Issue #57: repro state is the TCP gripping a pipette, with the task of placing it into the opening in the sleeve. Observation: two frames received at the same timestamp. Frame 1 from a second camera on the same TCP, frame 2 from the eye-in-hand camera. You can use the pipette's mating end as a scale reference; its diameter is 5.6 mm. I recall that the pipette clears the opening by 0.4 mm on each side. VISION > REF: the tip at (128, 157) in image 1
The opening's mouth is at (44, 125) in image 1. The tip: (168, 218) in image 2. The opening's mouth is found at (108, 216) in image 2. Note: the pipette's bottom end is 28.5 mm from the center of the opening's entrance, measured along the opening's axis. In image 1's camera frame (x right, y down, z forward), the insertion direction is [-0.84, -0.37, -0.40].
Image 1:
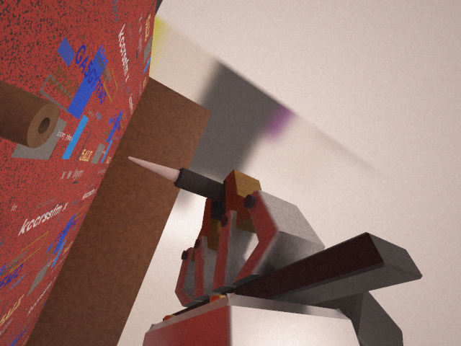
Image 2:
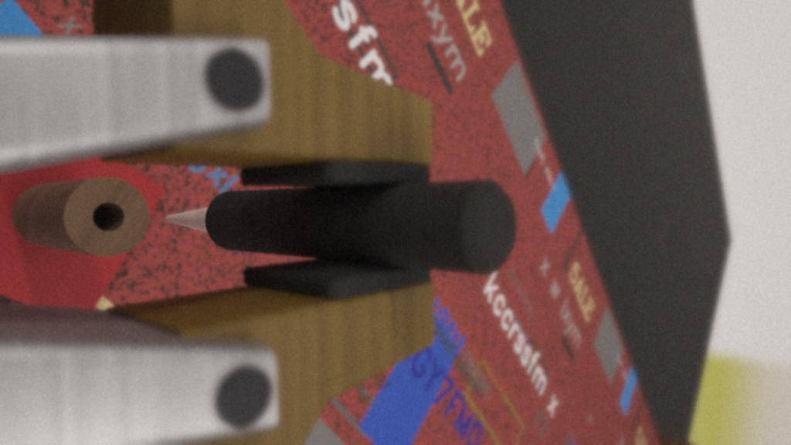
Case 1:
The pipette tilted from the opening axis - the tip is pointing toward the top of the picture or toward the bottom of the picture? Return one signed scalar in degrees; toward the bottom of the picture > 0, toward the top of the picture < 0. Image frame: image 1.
0

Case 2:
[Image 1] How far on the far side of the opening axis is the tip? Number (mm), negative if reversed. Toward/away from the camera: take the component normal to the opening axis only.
0.2

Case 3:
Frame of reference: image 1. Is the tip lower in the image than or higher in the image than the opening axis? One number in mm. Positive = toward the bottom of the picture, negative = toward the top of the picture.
-0.2
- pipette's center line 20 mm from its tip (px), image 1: (174, 175)
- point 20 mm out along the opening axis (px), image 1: (105, 149)
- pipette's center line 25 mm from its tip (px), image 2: (242, 220)
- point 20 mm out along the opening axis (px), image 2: (147, 217)
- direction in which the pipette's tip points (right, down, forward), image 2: [-0.75, -0.02, 0.67]
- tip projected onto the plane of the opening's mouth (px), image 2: (110, 217)
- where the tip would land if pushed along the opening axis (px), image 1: (44, 125)
